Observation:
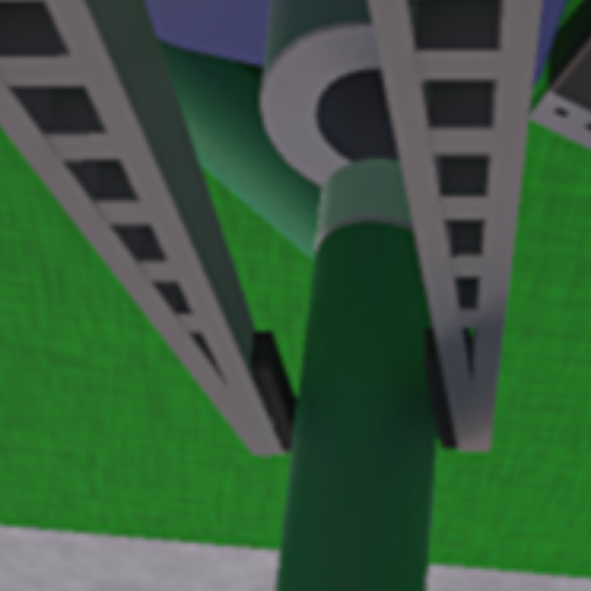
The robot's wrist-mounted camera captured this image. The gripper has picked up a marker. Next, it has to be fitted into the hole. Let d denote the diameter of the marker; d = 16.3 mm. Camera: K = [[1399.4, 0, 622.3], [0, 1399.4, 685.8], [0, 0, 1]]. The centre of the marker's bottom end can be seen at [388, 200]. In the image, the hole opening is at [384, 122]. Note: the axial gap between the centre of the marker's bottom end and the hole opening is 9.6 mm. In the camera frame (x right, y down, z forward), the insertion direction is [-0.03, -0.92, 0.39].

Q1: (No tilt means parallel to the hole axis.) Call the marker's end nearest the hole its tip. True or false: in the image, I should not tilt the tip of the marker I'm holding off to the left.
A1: False
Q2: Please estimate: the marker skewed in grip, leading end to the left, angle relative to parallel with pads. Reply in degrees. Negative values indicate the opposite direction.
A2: -2
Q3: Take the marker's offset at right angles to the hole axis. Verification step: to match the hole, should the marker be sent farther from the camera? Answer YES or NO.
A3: NO
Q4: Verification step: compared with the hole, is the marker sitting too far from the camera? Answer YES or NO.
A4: YES
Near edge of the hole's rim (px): [387, 69]
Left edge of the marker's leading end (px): [330, 192]
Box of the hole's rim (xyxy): [315, 68, 453, 172]
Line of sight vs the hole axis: 45 degrees
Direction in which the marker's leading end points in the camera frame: [0.01, -0.92, 0.39]
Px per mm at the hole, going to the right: 8.1
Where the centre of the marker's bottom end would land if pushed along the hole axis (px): [391, 142]
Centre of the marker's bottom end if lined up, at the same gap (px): [381, 182]
